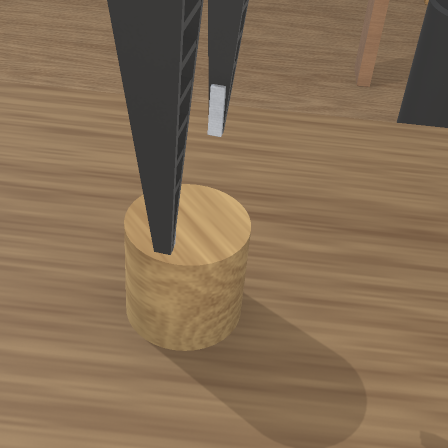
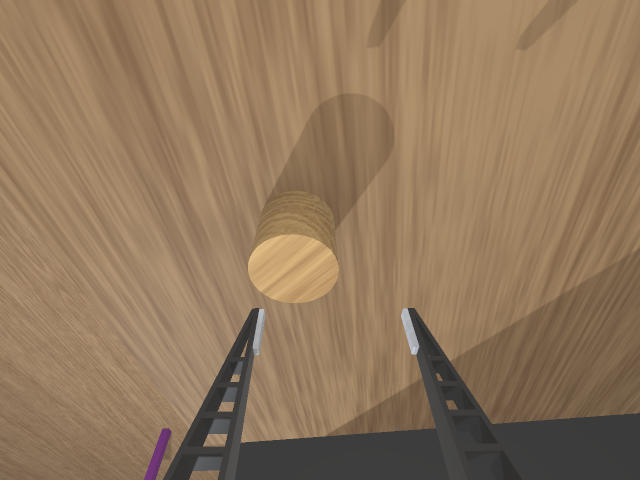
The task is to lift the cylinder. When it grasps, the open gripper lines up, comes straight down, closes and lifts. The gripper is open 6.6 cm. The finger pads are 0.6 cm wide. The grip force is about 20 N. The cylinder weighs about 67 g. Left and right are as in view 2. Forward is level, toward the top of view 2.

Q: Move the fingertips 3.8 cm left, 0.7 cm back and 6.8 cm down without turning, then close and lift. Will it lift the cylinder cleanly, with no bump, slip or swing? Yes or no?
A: No

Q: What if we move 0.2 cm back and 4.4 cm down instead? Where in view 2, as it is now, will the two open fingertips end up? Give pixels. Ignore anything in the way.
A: [274, 257] and [384, 257]

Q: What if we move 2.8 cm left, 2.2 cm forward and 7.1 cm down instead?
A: [229, 199] and [336, 200]

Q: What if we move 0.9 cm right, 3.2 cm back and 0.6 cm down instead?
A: [289, 343] and [407, 343]

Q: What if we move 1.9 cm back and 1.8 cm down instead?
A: [271, 310] and [388, 309]

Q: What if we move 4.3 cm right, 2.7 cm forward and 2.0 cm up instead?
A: [364, 302] and [534, 302]

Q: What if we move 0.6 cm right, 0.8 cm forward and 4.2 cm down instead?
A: [283, 245] and [398, 246]

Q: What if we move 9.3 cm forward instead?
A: [234, 107] and [445, 109]
